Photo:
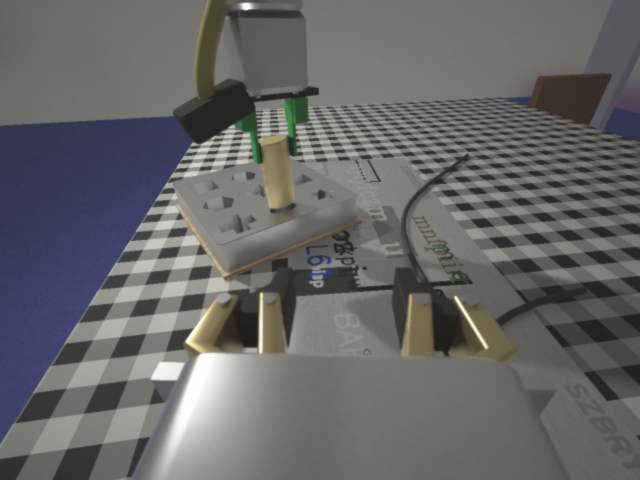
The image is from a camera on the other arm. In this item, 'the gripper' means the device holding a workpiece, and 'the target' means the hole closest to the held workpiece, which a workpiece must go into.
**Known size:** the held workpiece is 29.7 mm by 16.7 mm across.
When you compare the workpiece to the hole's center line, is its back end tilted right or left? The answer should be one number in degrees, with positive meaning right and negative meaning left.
-2
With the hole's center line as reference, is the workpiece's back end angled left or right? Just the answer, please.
Left
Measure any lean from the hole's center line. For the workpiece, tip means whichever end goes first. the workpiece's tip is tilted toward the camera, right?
no
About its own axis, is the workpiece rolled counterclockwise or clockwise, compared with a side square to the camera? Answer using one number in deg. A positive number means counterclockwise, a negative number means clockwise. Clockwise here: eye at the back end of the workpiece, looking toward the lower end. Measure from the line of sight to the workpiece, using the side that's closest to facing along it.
23
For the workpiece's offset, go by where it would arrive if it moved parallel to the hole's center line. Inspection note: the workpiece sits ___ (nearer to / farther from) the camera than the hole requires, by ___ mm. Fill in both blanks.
Farther from, 4.6 mm
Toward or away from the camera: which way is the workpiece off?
Away from the camera
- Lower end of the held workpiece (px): [282, 203]
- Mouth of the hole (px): [283, 207]
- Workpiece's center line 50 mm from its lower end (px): [275, 160]
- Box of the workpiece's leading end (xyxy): [270, 197, 294, 208]
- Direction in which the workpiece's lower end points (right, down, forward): [0.04, 0.74, 0.68]
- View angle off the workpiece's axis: 55°
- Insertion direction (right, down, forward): [0.02, 0.82, 0.57]
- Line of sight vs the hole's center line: 61°
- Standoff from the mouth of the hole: 3.3 mm
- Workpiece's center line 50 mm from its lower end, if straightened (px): [277, 157]
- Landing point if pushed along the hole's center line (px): [282, 205]
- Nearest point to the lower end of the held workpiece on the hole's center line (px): [282, 205]
